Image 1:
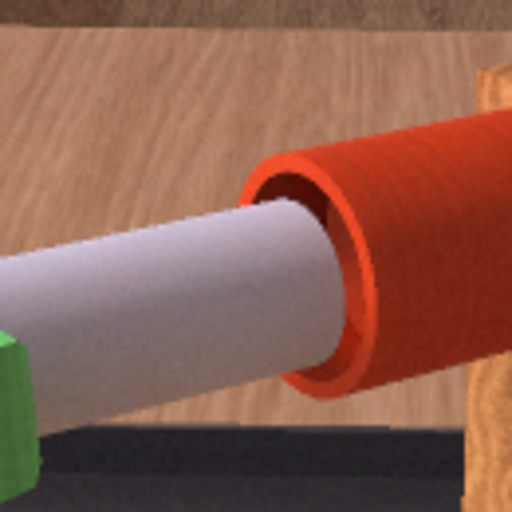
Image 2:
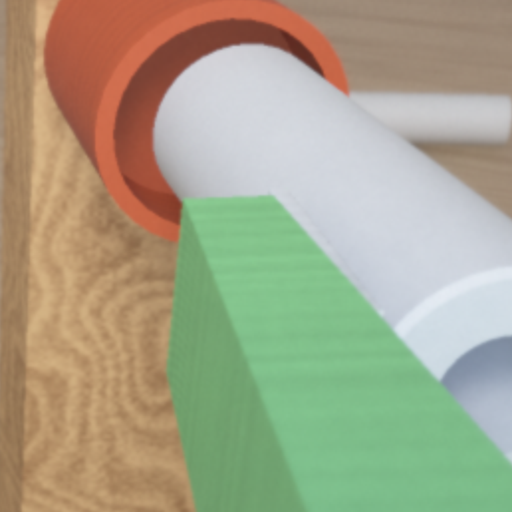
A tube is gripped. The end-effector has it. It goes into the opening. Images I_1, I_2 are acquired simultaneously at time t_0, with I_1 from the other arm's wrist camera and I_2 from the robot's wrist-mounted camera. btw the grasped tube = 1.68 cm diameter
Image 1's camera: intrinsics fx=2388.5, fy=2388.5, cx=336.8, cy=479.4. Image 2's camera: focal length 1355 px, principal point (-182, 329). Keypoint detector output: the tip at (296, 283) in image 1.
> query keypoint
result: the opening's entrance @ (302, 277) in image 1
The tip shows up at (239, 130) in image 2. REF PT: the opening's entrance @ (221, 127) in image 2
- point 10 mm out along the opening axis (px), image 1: (218, 297)
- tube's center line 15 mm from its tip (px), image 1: (167, 313)
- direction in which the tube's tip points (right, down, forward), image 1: [0.81, -0.24, 0.53]
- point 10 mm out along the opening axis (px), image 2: (252, 159)
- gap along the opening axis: 1.6 mm
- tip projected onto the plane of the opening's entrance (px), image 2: (234, 125)
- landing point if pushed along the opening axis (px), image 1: (309, 279)

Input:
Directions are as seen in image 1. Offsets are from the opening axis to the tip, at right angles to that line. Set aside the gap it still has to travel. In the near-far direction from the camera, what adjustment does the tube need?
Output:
Move it farther from the camera.

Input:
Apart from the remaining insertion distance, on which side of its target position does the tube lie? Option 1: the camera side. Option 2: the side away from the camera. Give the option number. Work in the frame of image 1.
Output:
1

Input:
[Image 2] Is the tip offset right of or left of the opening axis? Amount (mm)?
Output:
1.2 mm right

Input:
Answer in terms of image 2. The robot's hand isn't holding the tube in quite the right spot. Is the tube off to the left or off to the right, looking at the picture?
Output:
It's off to the right.
